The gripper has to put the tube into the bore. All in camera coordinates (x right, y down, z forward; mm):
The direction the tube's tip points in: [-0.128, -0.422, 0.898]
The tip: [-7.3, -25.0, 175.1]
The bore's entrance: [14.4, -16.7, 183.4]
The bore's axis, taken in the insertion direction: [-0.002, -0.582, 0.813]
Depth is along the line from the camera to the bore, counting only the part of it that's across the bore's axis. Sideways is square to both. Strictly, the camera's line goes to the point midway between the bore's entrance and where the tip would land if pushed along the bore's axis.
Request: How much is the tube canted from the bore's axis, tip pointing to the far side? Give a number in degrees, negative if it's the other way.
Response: 10.1

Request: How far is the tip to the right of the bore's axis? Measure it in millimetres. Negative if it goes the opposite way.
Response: -21.2

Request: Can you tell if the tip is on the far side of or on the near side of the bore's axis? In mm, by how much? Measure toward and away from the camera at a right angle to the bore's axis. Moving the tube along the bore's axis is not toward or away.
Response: 12.4 mm to the near side

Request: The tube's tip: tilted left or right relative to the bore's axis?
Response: left
